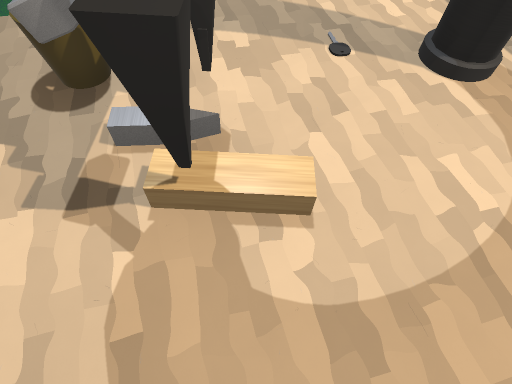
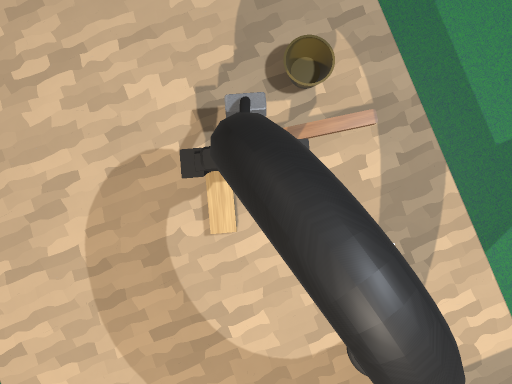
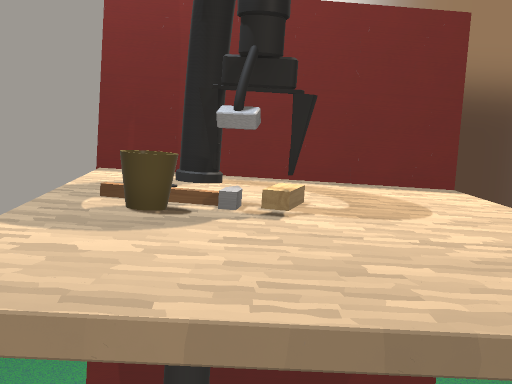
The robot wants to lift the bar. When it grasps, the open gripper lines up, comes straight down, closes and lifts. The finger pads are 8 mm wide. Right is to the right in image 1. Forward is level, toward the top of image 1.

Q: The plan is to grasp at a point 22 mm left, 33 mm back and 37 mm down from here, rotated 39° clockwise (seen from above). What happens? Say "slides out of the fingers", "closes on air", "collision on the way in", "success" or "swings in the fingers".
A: slides out of the fingers
